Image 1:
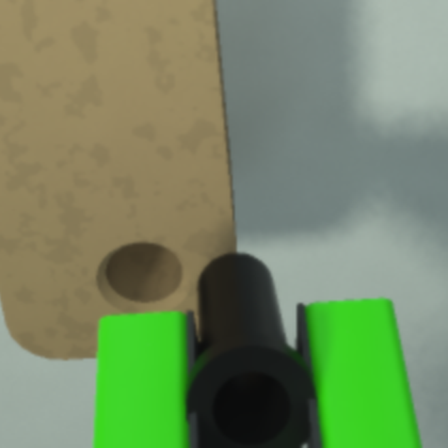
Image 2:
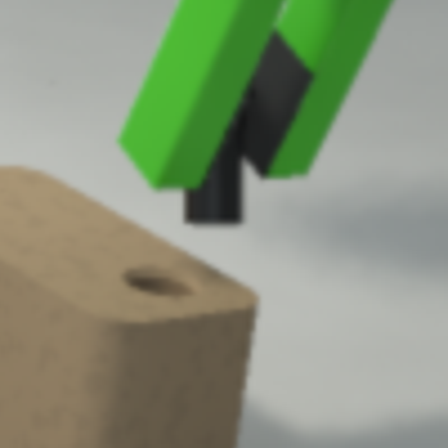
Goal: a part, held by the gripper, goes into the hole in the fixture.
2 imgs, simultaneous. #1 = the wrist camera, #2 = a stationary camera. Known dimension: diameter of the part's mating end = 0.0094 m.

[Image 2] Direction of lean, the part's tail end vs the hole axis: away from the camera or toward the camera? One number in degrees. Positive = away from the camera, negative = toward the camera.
13
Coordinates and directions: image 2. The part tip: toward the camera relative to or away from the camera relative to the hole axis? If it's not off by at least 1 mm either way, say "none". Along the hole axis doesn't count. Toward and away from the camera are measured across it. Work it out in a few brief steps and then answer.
Image 2: tip at (213, 223), hole at (162, 281)
Image 1: tip at (235, 289), hole at (143, 279)
Let g be the gap along the axis, d the offset away from image 2's camera, and s the offset to the right in image 2
s ≈ 6.5 mm
In image 2 it looks 10.1 mm out along the axis: 0.94 g + 0.34 d = 10.1
In image 1 it looks 0.5 mm out along the axis: 0.7 g - 0.62 d + 0.37 s = 0.5
Solving: g = 6.8 mm, d = 10.8 mm
=> away
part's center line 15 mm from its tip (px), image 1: (246, 367)
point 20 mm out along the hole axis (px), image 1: (134, 419)
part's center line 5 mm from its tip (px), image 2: (214, 190)
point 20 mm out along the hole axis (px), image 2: (180, 157)
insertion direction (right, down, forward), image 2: [-0.12, 0.95, 0.30]
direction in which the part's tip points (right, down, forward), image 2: [0.00, 1.00, 0.06]
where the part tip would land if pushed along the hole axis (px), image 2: (207, 264)
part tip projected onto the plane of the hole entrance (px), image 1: (233, 248)
